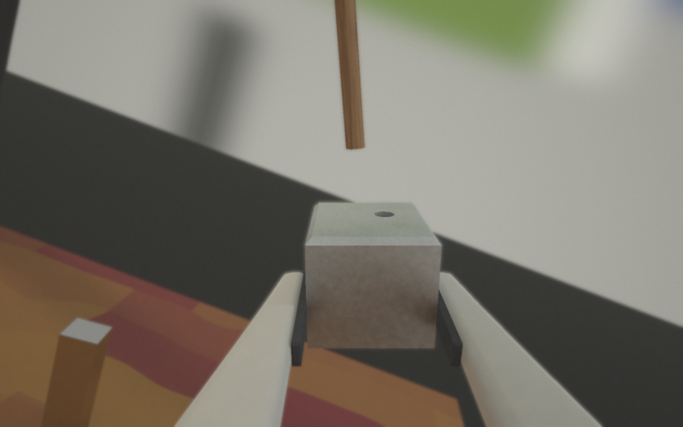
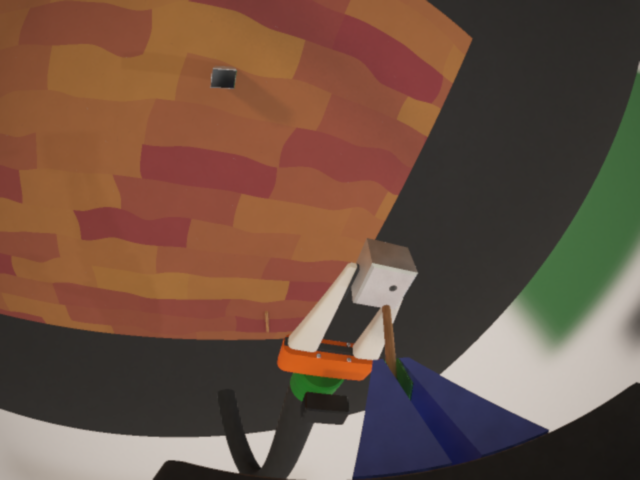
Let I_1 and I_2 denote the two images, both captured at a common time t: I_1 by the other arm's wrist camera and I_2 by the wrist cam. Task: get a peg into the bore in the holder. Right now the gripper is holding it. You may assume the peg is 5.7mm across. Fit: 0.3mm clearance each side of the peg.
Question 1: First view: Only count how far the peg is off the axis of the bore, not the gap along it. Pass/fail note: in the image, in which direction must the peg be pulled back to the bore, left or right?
Right

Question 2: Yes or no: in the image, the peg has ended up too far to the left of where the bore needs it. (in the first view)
Yes

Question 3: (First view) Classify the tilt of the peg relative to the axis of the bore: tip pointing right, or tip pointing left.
Right

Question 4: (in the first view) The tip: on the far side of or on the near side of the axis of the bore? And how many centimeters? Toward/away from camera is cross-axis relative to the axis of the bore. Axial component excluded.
Near side, 0.07 cm
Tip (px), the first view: [355, 148]
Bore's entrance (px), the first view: [384, 214]
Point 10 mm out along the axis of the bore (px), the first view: [385, 182]
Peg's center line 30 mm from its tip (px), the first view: [347, 38]
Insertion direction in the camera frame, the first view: [0.00, 0.96, 0.27]
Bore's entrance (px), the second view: [393, 288]
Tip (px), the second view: [386, 307]
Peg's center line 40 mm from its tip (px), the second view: [390, 359]
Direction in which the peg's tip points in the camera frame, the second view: [0.09, -0.56, 0.83]
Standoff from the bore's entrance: 2.04 cm
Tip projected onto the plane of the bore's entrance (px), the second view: [381, 286]
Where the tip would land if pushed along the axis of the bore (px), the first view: [354, 214]
